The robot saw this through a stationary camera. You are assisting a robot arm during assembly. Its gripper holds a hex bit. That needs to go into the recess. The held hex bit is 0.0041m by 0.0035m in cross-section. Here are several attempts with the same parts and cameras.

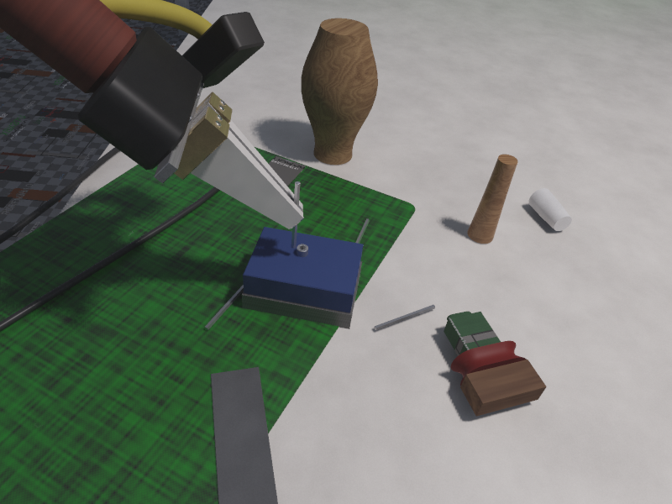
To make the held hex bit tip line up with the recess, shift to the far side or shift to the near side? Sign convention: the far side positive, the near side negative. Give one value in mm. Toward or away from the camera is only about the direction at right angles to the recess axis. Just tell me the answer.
3.0
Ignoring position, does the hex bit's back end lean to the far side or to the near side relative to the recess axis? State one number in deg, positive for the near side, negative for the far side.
-5.6
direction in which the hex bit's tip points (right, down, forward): [-0.10, 0.79, 0.60]

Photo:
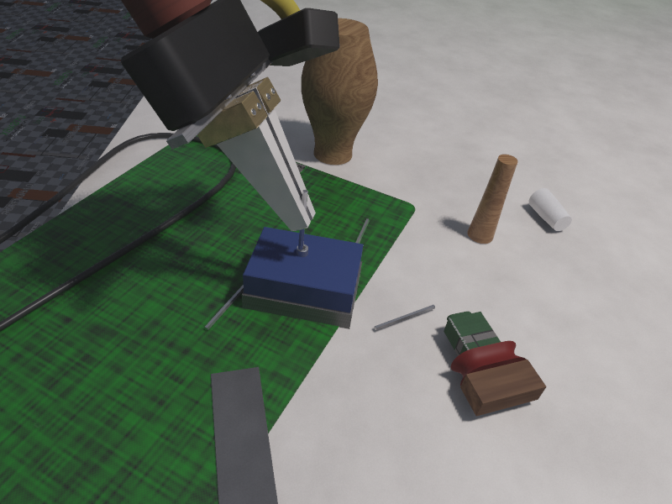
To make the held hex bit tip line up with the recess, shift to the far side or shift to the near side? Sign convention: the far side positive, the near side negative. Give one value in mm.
2.7
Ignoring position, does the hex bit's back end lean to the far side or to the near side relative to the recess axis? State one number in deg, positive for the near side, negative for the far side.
3.2
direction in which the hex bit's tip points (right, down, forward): [-0.11, 0.69, 0.72]

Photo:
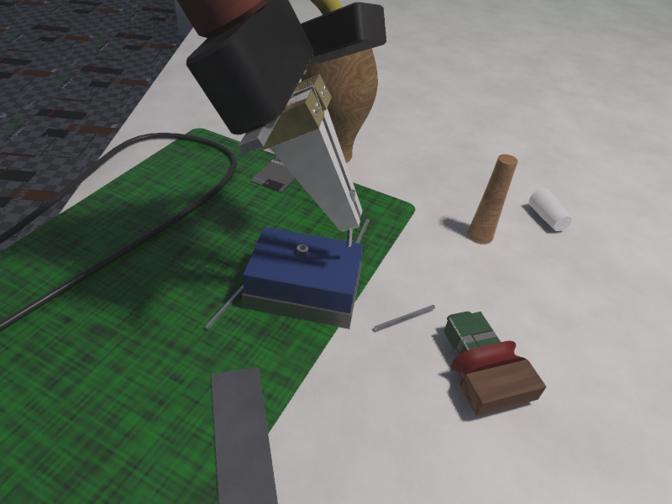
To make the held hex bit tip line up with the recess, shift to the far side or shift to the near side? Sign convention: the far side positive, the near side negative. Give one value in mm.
2.4
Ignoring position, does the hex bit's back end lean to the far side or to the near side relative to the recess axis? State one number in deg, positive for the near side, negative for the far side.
7.5
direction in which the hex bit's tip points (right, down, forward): [-0.02, 0.64, 0.77]

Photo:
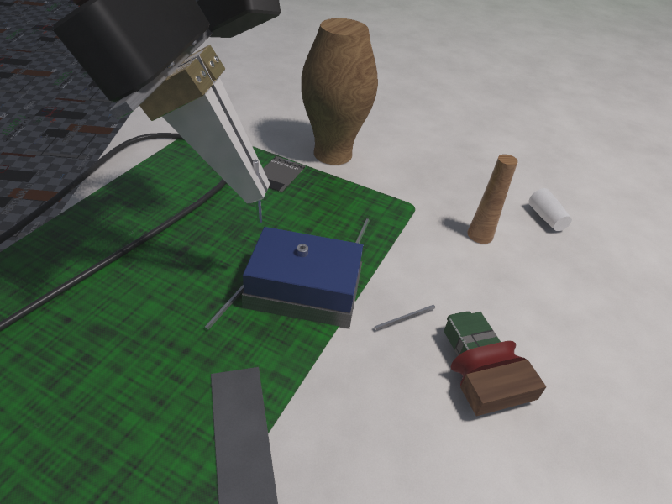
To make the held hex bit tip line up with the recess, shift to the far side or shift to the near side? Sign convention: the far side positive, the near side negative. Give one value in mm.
-11.2
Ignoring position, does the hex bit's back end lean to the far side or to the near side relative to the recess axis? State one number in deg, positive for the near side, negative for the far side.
3.4
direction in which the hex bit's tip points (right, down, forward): [-0.06, 0.69, 0.72]

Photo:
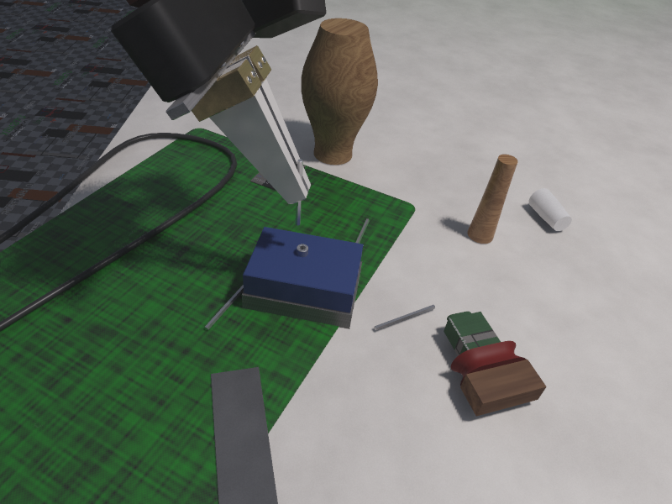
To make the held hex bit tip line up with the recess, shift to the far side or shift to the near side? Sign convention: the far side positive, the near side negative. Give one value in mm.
-6.0
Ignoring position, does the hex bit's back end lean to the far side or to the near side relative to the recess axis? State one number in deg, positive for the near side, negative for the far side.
0.0
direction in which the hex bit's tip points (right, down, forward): [-0.08, 0.73, 0.68]

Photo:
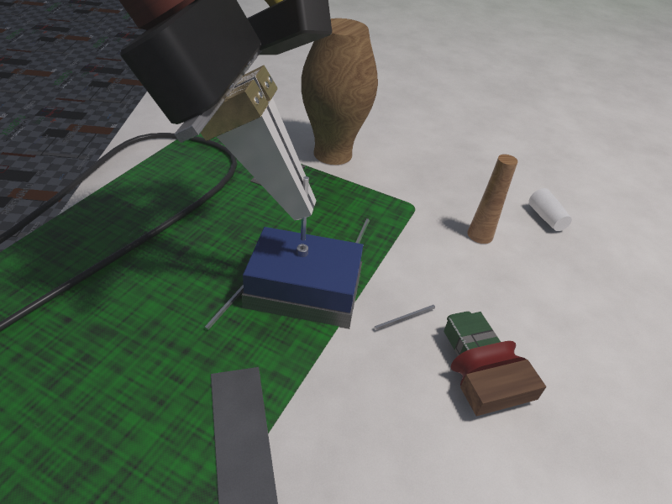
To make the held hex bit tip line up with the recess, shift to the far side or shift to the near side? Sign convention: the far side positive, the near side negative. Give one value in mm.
0.0
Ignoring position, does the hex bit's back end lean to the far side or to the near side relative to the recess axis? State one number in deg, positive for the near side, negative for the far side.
0.0
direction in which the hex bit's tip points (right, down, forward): [-0.08, 0.73, 0.68]

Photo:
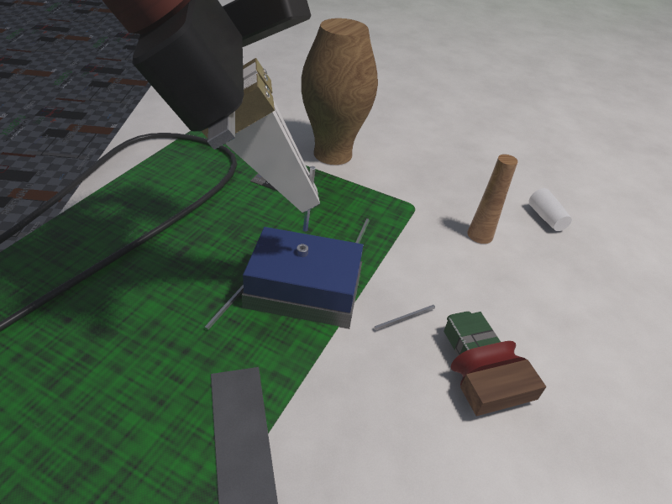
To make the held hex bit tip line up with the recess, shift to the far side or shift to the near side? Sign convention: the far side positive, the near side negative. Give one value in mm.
-0.9
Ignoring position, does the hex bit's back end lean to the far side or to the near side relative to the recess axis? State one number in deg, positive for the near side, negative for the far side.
0.5
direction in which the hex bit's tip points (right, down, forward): [-0.13, 0.72, 0.68]

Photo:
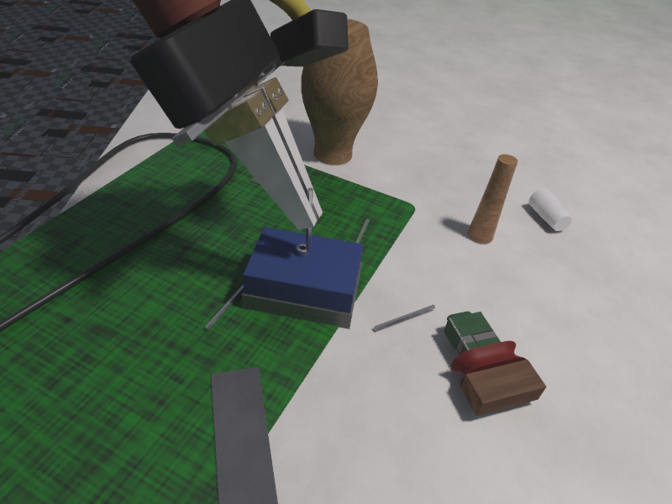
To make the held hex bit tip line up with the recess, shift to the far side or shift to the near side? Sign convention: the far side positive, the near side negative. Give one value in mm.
1.0
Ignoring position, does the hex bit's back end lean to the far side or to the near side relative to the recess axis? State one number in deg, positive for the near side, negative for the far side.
0.2
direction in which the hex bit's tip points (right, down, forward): [-0.06, 0.73, 0.68]
